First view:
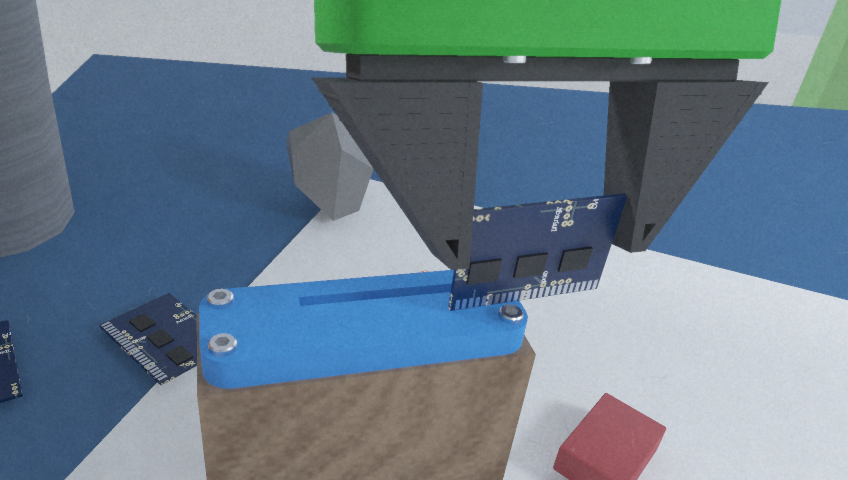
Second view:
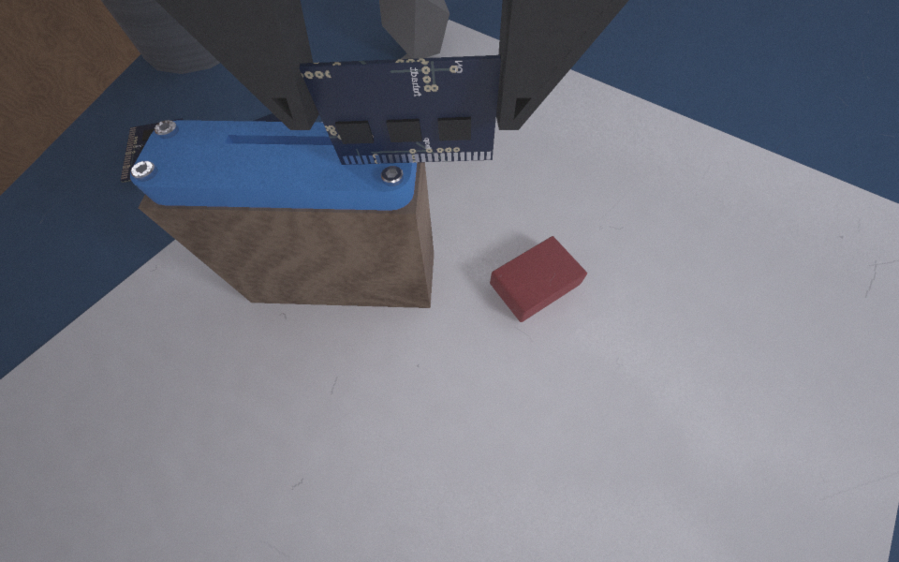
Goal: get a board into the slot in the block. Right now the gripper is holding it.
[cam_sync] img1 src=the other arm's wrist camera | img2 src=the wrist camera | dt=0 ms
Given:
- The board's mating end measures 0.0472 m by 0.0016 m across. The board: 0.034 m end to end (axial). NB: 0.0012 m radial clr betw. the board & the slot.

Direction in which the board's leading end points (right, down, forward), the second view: [0.04, 0.40, 0.91]
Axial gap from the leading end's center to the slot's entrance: 0.8 mm
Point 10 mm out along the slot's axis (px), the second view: (288, 114)
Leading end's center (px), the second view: (416, 160)
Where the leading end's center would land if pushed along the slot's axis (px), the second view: (416, 162)

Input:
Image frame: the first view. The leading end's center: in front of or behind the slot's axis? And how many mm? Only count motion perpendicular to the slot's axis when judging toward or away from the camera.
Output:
Behind, 7.8 mm

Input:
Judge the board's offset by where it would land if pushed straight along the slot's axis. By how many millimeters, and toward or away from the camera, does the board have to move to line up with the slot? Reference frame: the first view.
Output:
7.8 mm toward the camera.

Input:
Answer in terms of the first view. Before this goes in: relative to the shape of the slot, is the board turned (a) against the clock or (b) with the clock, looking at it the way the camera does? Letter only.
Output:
a

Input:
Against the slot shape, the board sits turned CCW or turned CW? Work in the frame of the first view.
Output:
CCW
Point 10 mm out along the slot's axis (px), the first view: (389, 265)
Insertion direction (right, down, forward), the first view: [-0.10, 0.83, 0.55]

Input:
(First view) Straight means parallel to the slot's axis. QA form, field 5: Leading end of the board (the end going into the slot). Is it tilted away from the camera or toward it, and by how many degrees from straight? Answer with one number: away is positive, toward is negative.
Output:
4°

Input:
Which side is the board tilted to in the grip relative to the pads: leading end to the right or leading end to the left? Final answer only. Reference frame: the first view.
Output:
Right
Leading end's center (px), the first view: (524, 298)
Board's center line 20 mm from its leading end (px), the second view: (407, 108)
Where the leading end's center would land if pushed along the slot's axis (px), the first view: (524, 300)

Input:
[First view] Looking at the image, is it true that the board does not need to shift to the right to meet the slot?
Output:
Yes

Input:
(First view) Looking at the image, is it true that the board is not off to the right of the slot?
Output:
No
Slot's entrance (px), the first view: (386, 293)
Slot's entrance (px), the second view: (300, 140)
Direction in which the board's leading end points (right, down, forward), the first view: [-0.09, 0.80, 0.60]
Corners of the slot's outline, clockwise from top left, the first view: (298, 297), (465, 282), (469, 290), (300, 306)
